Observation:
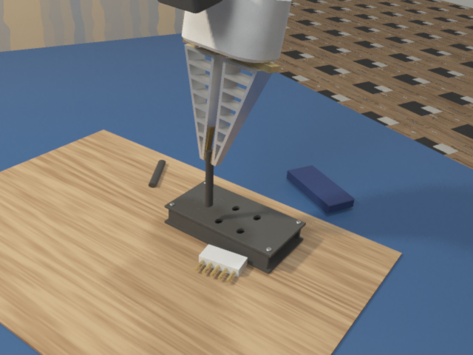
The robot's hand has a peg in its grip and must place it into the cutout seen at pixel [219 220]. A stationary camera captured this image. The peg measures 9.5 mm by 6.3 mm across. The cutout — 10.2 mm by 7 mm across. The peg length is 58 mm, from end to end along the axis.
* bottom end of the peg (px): (208, 205)
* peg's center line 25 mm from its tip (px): (209, 182)
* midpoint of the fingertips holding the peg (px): (209, 161)
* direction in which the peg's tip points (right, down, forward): [-0.04, 0.91, 0.42]
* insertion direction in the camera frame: [-0.06, 0.87, 0.49]
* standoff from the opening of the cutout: 15.4 mm
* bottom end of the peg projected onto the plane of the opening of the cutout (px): (208, 218)
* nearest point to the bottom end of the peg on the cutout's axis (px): (219, 207)
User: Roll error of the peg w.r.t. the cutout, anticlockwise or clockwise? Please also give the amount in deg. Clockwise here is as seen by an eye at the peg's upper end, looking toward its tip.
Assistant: Can't tell exactly from this view: somewhere between 41 deg clockwise and 2 deg anticlockwise. A closer look or another angle would help.
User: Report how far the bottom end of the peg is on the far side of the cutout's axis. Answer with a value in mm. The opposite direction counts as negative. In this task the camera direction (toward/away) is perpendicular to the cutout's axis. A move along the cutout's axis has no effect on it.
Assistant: 3.1
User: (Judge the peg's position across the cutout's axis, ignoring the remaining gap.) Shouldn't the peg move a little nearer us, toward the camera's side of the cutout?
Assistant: Yes
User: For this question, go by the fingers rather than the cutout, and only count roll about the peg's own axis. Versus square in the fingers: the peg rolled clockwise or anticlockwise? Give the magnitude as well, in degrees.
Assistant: Can't tell exactly from this view: probably between 37 deg clockwise and 5 deg anticlockwise. I'd look again from closer, or from another side.
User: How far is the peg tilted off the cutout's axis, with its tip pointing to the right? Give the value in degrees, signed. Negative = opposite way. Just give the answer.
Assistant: 1
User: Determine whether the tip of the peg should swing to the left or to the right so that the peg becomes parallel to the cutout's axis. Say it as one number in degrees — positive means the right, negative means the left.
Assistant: -1
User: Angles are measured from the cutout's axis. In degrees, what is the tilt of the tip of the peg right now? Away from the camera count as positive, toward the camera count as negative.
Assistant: -4°
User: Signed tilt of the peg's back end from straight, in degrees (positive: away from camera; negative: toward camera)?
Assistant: +4°
